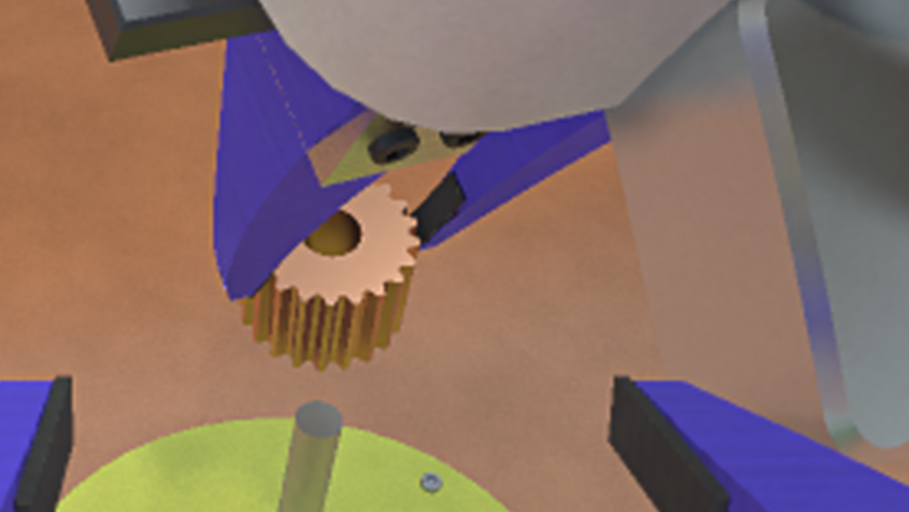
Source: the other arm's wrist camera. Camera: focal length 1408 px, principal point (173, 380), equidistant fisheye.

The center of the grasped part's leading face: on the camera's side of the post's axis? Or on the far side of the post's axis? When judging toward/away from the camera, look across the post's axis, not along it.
far side
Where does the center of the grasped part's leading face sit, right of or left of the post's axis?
left
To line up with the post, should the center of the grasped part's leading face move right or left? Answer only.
right
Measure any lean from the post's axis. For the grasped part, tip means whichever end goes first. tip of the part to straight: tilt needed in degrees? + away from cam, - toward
-11°
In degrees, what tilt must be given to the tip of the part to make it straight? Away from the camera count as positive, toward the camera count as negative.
-11°
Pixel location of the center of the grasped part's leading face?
(321, 300)
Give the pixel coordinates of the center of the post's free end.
(319, 419)
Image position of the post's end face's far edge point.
(322, 401)
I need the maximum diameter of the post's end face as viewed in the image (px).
48 px
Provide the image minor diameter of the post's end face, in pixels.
36 px
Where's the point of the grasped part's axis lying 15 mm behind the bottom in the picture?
(329, 244)
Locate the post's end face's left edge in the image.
(295, 414)
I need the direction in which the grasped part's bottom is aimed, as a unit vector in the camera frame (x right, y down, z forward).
[0.01, 0.53, 0.85]
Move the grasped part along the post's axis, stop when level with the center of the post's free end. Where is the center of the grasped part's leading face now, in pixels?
(303, 398)
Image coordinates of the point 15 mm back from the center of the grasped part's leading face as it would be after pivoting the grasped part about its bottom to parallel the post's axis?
(334, 231)
